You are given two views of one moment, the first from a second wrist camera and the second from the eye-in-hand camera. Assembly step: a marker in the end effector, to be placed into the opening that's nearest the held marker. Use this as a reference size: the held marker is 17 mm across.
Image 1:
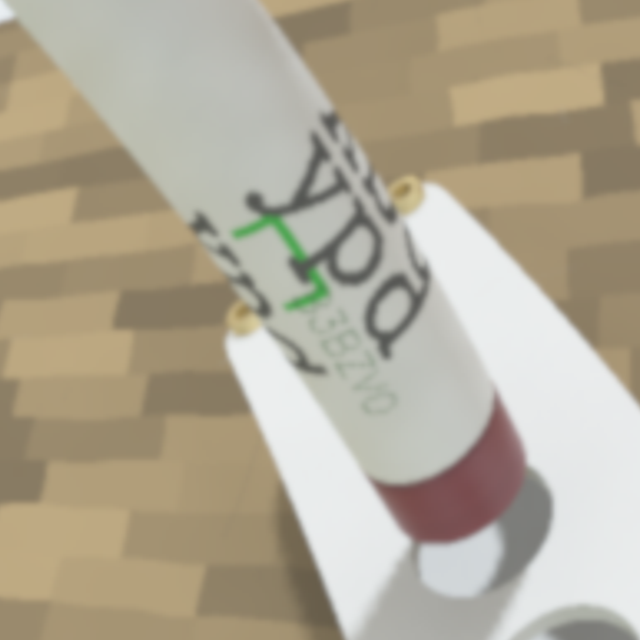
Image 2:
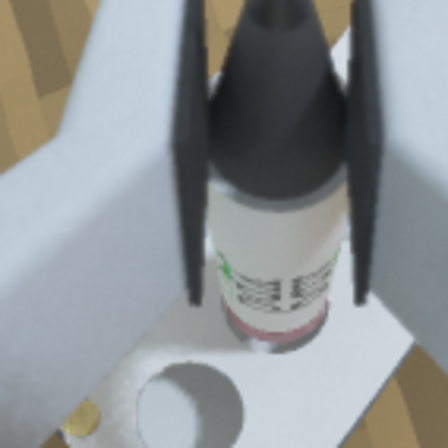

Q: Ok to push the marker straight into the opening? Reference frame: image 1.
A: Yes. It's lined up and straight, so push it straight in.
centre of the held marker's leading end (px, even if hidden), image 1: (460, 484)
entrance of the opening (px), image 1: (481, 525)
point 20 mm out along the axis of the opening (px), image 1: (418, 410)
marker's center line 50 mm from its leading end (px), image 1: (233, 128)
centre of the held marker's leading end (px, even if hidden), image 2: (276, 293)
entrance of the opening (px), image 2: (276, 301)
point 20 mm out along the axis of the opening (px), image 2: (276, 277)
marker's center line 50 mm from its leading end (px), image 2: (276, 210)
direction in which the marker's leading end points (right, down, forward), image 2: [0.00, 0.47, 0.88]
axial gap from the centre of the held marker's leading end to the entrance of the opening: 7.7 mm
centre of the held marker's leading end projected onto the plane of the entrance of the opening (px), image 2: (276, 302)
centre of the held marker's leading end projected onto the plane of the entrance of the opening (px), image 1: (482, 526)
